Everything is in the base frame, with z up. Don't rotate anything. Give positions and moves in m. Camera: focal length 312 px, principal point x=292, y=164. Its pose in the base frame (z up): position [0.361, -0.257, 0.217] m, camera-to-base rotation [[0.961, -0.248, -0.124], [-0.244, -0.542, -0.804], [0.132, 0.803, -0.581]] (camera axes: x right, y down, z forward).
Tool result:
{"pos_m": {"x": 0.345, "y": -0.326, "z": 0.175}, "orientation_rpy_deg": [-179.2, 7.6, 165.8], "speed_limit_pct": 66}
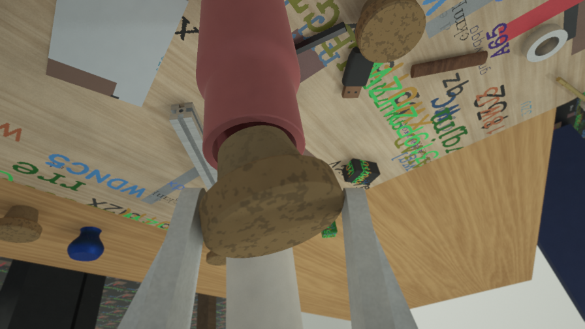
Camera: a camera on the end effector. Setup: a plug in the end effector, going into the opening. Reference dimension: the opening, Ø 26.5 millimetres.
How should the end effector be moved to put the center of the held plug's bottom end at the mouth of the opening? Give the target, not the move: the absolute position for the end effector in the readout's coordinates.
{"x": 0.344, "y": -0.331, "z": 0.171}
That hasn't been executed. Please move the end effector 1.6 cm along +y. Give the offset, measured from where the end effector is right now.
{"x": 0.000, "y": 0.016, "z": 0.000}
